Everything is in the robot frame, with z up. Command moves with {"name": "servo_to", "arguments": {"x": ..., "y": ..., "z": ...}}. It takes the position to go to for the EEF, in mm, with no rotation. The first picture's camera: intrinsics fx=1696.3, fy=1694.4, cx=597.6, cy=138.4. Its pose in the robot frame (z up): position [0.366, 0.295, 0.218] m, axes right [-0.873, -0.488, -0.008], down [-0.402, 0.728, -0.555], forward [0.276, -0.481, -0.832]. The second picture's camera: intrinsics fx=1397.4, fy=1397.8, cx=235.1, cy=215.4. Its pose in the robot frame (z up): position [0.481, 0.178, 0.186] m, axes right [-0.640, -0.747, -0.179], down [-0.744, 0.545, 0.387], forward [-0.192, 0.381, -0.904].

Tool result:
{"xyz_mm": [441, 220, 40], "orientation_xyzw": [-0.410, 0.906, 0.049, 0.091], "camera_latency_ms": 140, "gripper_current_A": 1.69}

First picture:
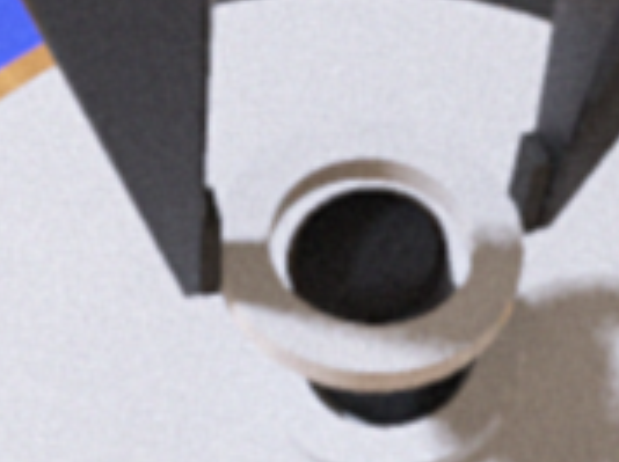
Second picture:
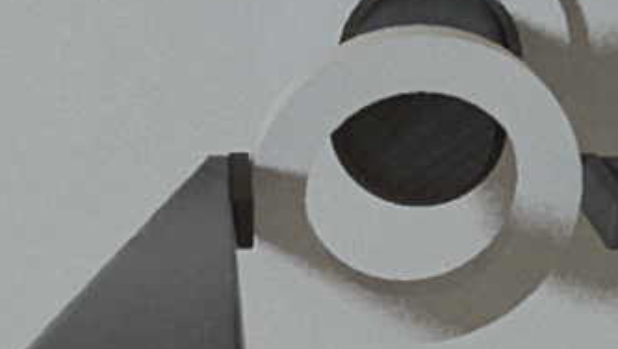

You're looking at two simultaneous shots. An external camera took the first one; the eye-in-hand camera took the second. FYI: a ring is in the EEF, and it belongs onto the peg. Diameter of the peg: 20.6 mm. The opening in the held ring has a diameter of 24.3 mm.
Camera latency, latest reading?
140 ms
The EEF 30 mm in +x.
{"name": "servo_to", "arguments": {"x": 471, "y": 220, "z": 40}}
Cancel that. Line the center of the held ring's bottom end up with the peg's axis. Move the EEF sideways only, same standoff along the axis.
{"name": "servo_to", "arguments": {"x": 444, "y": 217, "z": 40}}
